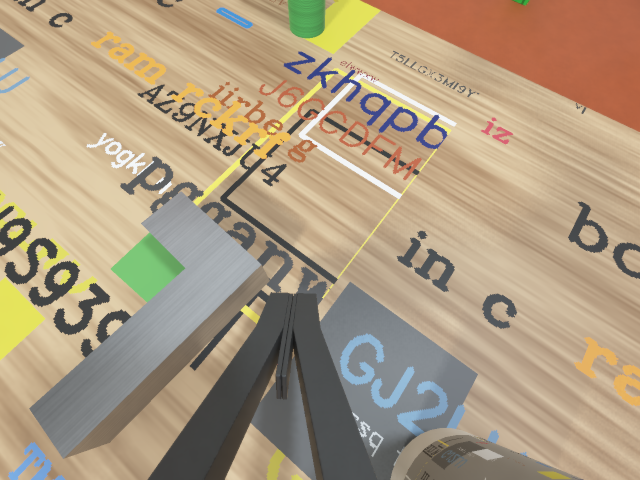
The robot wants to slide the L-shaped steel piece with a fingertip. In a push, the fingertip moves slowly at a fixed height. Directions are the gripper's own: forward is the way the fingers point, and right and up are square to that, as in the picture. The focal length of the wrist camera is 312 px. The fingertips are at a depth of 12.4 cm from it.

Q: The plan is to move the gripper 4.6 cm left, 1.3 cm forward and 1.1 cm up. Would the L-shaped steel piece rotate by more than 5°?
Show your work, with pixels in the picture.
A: The push goes from (293, 303) to (187, 259).
In the picture, it goes mostly left.
The center of mass is at (176, 307). Projected to the push's height, it's at (172, 305).
The push's line passes above the center of mass.
Pushing left, above the center of mass, turns it counterclockwise.
Answer: Yes
